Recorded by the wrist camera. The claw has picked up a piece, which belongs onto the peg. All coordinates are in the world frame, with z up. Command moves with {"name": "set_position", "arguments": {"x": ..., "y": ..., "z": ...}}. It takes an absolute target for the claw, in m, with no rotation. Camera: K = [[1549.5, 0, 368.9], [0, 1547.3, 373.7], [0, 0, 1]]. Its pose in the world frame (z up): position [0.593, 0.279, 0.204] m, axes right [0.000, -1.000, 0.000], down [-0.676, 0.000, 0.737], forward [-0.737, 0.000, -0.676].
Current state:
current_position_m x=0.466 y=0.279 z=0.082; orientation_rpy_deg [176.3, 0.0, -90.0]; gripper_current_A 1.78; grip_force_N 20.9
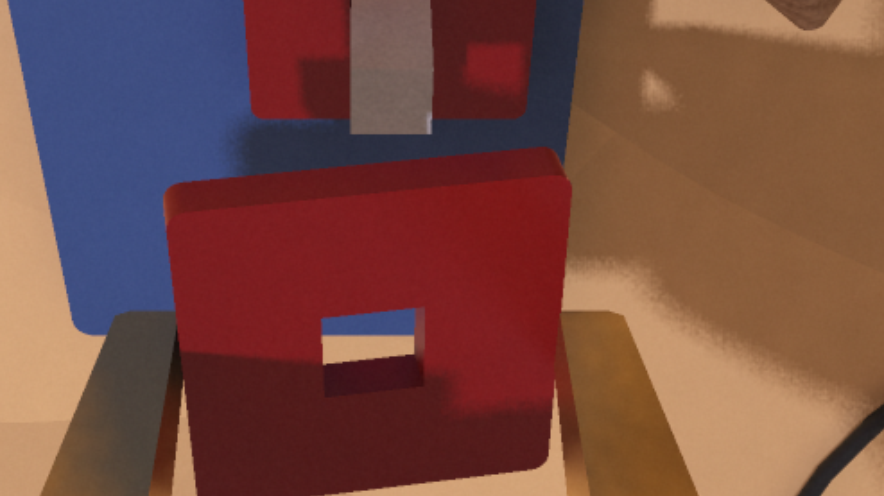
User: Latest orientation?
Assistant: [176.3, 0.0, -90.0]

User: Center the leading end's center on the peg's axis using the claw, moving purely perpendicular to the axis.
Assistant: {"name": "set_position", "arguments": {"x": 0.463, "y": 0.276, "z": 0.082}}

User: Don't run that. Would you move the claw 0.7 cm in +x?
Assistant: {"name": "set_position", "arguments": {"x": 0.473, "y": 0.279, "z": 0.082}}
